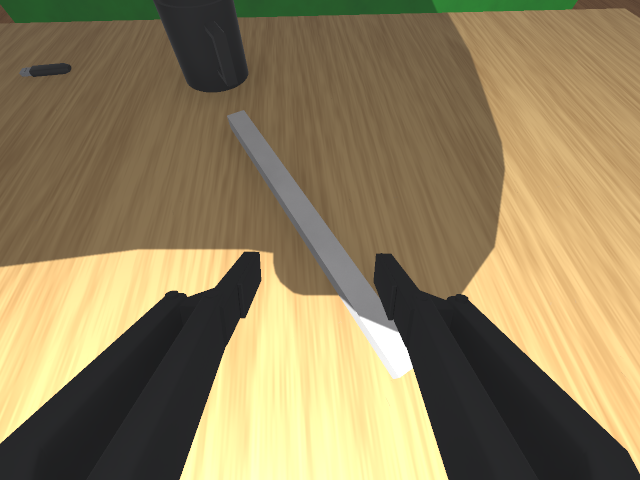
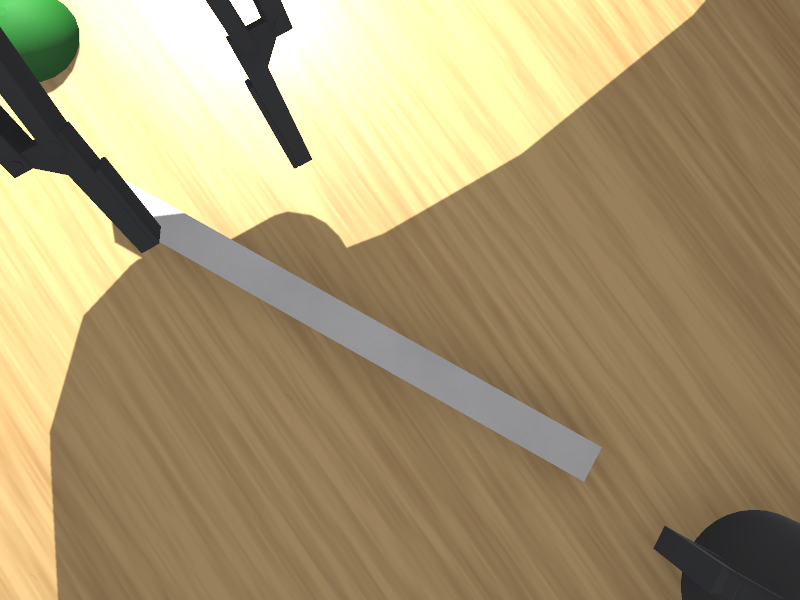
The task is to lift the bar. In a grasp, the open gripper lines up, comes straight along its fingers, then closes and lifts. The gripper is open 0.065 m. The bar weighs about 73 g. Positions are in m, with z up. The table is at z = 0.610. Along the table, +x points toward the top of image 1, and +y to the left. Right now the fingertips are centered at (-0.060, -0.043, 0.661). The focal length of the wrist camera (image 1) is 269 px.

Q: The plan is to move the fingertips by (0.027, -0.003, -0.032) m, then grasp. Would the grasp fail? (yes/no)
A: yes

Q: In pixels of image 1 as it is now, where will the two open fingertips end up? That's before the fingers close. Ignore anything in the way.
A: (277, 250) and (367, 251)

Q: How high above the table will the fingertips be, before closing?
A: 0.019 m
